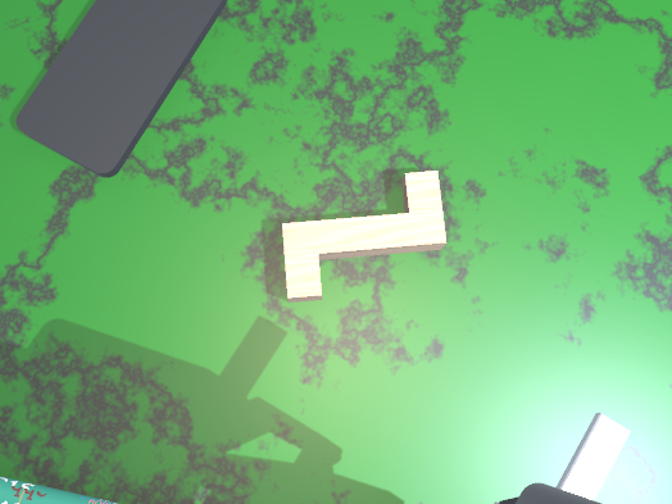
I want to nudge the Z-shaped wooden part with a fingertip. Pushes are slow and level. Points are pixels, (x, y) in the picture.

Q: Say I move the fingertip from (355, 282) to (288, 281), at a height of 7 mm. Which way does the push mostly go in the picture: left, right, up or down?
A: left

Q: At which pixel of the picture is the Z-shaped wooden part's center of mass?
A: (363, 236)

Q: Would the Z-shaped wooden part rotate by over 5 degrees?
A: Yes
